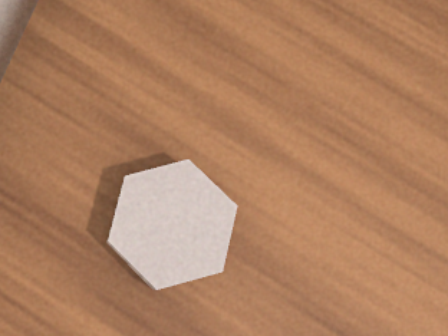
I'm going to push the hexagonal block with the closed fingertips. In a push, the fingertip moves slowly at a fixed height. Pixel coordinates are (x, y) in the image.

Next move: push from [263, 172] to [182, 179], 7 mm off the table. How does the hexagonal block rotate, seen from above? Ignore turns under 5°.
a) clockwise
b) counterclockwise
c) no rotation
b
